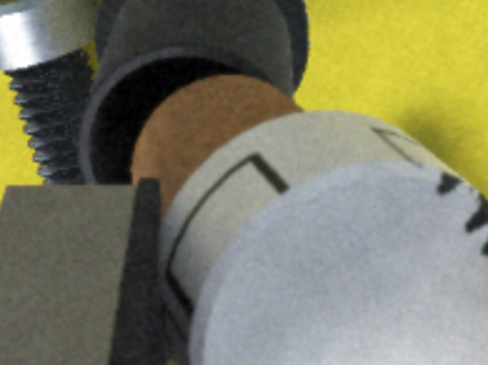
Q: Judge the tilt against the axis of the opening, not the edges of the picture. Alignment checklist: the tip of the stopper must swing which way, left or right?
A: right
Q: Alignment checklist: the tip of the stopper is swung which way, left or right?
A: left
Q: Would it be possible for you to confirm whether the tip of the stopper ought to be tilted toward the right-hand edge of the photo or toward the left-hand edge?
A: It ought to be tilted toward the right-hand edge.
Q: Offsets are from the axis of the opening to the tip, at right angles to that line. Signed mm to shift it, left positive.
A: 4.2 mm
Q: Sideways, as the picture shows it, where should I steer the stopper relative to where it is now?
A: Further left
